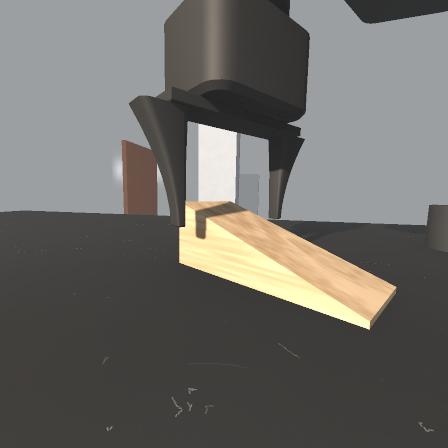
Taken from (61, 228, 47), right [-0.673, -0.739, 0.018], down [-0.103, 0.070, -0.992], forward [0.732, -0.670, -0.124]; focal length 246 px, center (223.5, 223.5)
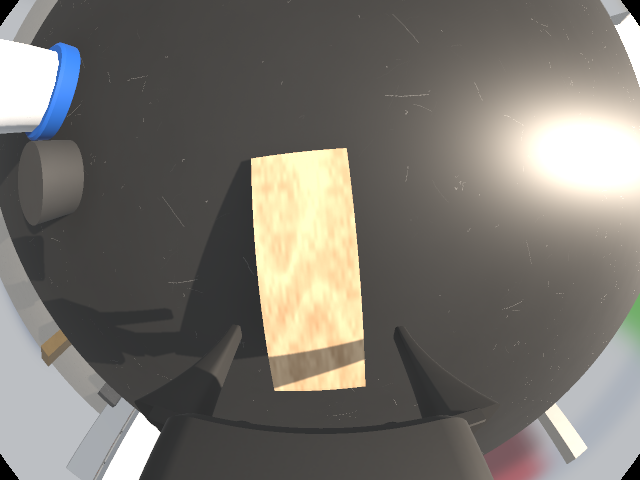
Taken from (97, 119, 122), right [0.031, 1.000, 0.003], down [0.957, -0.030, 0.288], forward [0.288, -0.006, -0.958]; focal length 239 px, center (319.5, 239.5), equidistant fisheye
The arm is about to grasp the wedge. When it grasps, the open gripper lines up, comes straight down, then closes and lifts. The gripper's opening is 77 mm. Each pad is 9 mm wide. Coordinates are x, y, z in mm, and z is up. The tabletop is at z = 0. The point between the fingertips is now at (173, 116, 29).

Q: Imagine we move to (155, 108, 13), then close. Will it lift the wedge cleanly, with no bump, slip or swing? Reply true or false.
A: true
